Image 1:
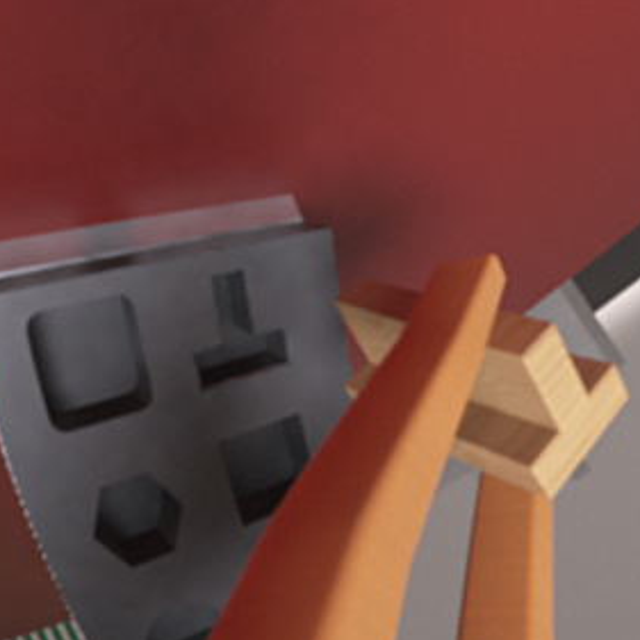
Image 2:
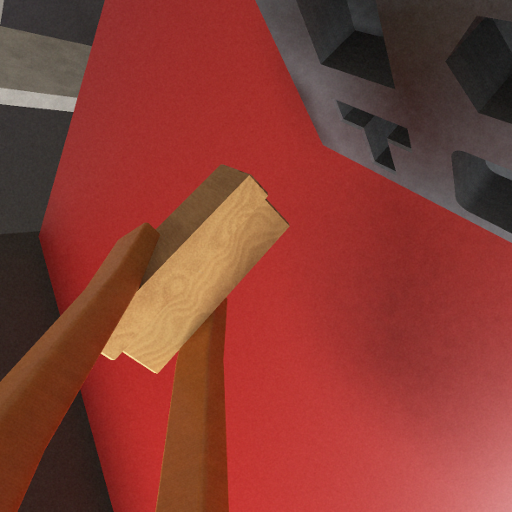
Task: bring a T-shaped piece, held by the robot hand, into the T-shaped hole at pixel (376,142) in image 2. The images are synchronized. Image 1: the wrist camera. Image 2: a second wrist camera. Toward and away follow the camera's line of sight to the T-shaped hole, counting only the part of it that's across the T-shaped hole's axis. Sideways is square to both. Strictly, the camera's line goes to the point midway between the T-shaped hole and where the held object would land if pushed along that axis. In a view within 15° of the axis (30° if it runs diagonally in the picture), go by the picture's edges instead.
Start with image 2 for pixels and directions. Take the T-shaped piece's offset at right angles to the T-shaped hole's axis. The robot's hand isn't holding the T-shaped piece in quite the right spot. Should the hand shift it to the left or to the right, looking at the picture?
It should shift it to the right.

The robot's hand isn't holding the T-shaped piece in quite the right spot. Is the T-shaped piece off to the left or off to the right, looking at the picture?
It's off to the left.

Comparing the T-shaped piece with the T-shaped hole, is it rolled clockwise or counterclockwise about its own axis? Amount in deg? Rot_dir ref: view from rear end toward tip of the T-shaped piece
24° counterclockwise

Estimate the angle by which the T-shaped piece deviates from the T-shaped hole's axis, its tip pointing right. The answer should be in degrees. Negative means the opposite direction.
-1

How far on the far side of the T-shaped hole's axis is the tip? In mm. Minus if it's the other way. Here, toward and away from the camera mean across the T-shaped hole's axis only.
15.4

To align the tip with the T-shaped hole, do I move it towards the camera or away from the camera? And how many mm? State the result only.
15.4 mm towards
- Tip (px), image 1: (372, 334)
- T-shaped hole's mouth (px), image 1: (238, 325)
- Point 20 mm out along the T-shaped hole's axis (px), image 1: (262, 338)
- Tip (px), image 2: (261, 195)
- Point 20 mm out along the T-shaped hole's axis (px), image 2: (344, 178)
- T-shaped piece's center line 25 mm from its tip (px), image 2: (218, 241)
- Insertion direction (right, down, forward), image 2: [0.67, -0.71, 0.23]
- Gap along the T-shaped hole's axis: 45.0 mm
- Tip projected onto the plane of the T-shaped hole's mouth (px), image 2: (331, 122)
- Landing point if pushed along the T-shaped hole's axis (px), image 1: (301, 308)

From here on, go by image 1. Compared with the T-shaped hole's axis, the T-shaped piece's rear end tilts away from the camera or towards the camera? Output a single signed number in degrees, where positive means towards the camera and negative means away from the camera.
1
